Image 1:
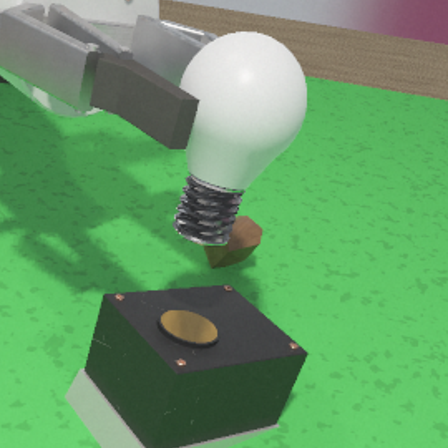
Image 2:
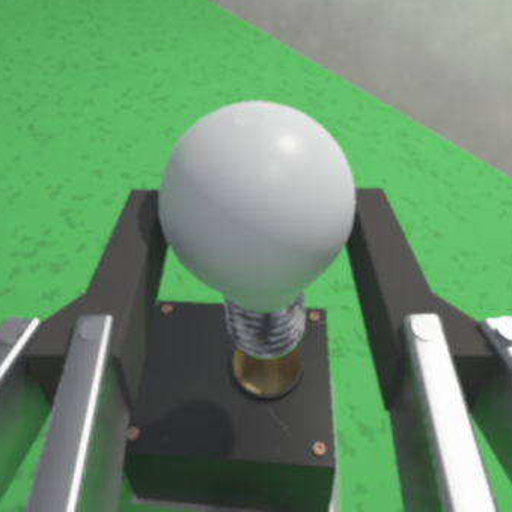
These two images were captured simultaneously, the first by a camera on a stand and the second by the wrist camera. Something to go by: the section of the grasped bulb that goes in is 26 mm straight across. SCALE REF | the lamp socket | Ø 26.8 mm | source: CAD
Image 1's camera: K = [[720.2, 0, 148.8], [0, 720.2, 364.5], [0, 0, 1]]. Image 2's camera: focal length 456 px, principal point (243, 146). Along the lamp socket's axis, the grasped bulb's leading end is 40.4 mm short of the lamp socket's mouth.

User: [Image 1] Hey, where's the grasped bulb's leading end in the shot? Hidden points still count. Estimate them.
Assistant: (199, 234)

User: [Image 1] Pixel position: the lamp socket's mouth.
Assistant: (189, 325)

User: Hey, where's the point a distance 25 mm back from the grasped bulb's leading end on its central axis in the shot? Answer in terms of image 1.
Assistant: (217, 179)

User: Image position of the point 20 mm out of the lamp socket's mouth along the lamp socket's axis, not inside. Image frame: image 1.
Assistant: (202, 287)

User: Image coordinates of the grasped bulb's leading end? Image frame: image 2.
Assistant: (266, 324)

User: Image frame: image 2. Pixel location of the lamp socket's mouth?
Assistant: (267, 360)

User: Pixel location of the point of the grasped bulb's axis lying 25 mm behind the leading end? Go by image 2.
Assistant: (262, 276)

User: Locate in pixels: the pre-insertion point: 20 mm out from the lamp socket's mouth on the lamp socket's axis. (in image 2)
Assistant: (265, 331)

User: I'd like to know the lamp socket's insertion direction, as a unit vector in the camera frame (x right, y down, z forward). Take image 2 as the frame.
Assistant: [0.05, 0.82, 0.56]

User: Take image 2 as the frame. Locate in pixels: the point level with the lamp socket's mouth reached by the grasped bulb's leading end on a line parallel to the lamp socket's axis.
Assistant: (268, 387)

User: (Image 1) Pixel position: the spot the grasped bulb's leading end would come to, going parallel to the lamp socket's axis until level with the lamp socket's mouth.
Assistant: (174, 313)

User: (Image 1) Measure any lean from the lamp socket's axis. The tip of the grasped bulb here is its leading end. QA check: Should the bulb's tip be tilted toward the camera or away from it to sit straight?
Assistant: The tip should be tilted 2° away from the camera.

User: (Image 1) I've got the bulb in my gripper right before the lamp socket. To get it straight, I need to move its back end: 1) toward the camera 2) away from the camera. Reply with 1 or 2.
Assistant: 1

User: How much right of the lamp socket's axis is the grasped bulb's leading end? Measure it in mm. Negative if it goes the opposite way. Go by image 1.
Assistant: -8.3

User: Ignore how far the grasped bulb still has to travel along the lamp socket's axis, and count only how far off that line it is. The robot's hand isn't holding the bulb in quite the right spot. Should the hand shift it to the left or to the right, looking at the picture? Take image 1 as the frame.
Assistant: It should shift it to the right.

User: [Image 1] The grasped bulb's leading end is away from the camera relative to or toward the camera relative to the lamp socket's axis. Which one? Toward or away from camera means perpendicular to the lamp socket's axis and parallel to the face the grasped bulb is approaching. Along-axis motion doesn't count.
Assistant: Away

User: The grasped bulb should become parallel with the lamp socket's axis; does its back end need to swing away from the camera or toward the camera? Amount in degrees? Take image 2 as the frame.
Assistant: 1° away

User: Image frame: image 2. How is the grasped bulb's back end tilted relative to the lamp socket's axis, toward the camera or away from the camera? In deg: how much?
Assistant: 1° toward

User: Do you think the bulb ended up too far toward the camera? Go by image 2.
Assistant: Yes

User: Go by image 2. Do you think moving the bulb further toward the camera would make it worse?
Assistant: Yes
